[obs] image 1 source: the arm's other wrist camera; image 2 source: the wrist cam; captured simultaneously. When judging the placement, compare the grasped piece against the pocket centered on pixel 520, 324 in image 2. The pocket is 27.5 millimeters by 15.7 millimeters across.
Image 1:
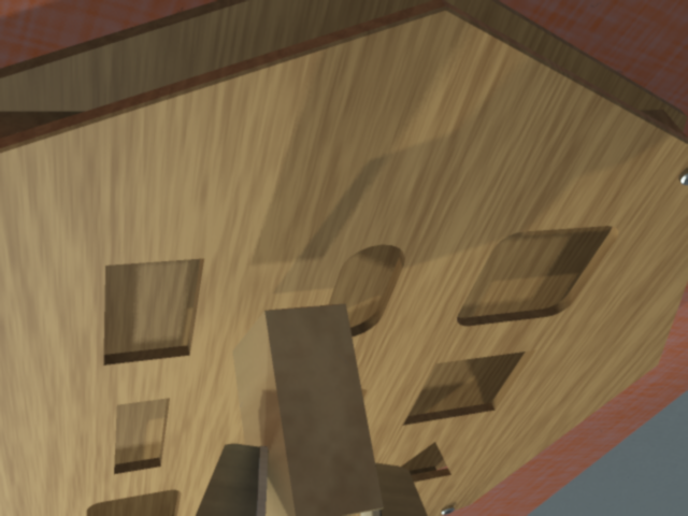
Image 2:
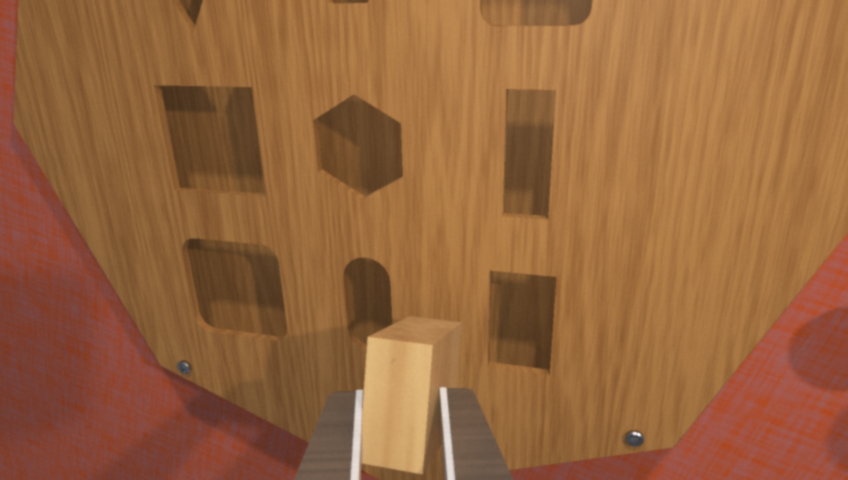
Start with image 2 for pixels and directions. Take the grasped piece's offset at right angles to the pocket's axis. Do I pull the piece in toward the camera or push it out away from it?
Pull it in toward the camera, 13.5 mm.
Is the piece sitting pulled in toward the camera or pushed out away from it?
Pushed out away from the camera, 13.5 mm.
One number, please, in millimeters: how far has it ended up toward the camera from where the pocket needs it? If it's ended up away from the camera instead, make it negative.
-13.5 mm
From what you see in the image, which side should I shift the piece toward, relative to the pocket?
The right
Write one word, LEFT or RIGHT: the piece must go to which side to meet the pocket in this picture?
RIGHT
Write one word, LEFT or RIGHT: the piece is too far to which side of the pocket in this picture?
LEFT
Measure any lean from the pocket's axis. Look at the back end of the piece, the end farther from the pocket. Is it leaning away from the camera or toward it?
Toward it
